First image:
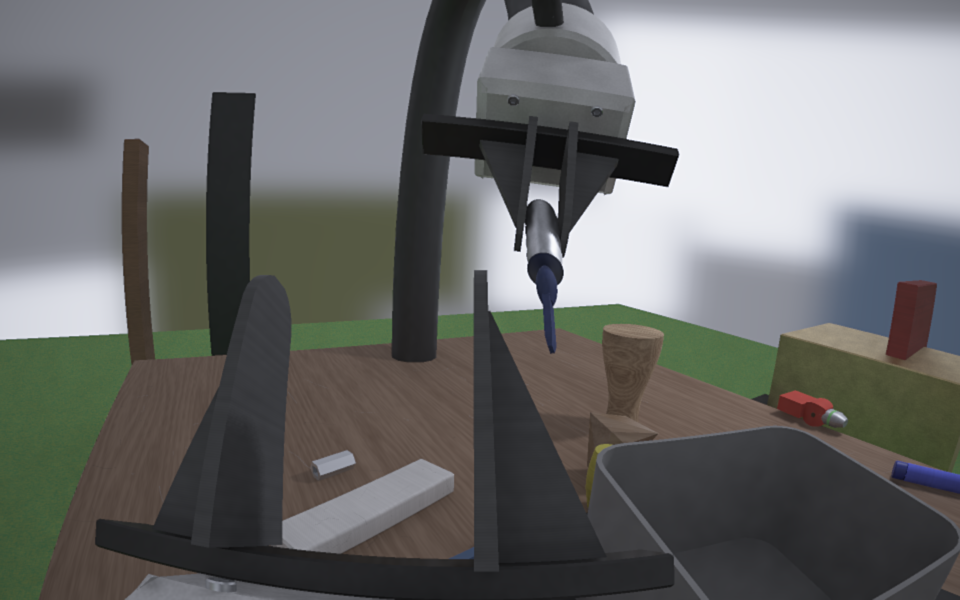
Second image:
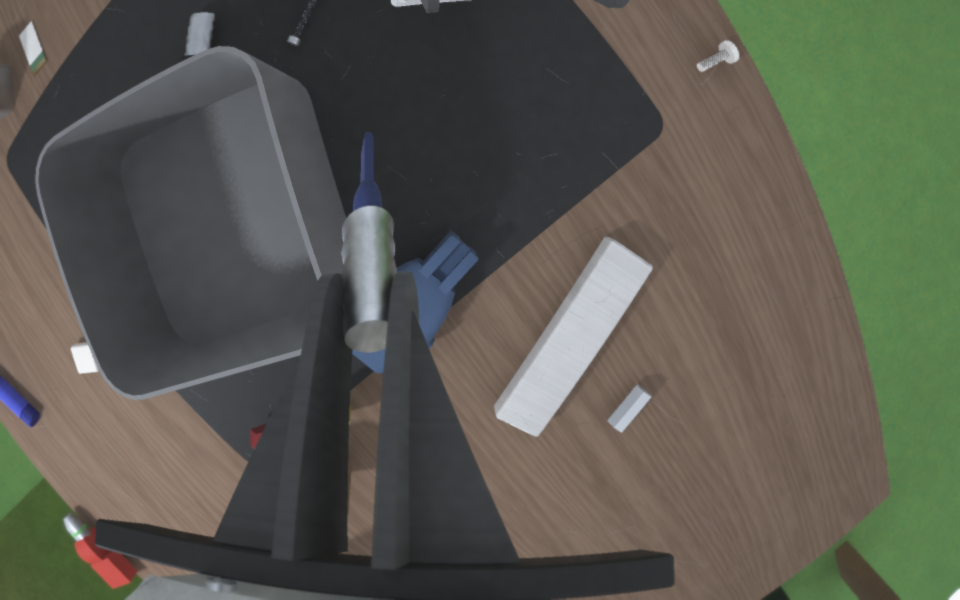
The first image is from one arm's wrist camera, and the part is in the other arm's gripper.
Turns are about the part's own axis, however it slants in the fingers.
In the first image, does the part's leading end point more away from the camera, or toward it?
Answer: Toward
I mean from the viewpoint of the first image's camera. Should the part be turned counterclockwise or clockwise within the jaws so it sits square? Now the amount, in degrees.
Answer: Clockwise, 19 degrees
